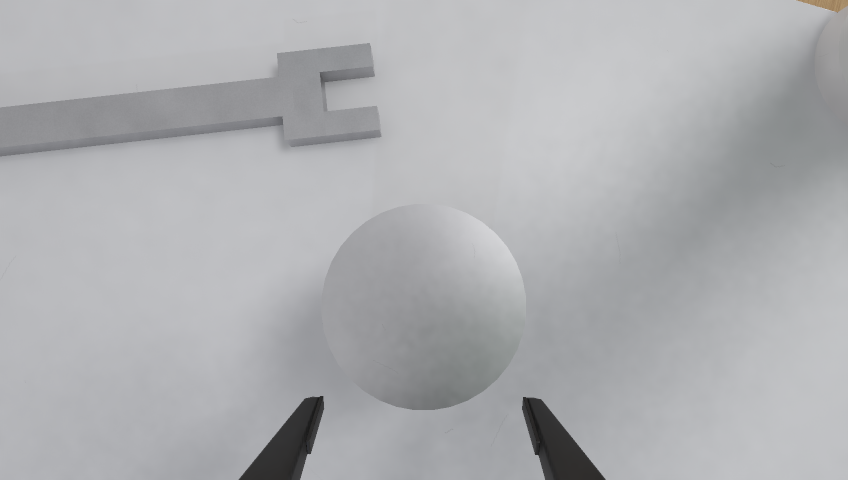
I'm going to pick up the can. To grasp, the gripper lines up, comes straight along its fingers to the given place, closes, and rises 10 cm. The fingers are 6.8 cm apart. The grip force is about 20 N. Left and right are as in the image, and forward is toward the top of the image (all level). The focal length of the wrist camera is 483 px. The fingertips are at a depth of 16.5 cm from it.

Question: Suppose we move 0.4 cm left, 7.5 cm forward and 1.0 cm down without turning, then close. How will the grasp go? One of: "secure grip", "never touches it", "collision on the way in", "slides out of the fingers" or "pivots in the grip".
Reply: slides out of the fingers

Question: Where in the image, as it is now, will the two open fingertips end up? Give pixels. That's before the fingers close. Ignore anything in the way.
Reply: [323, 190] and [503, 190]

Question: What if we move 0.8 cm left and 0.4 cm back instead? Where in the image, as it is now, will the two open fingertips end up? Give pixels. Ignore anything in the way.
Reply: [301, 412] and [500, 413]

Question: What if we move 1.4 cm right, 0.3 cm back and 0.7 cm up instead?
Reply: [361, 416] and [568, 417]

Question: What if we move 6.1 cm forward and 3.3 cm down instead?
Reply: [342, 235] and [503, 236]

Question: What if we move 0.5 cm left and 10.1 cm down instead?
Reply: [352, 357] and [475, 357]

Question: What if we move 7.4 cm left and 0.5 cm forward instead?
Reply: [109, 387] and [307, 388]
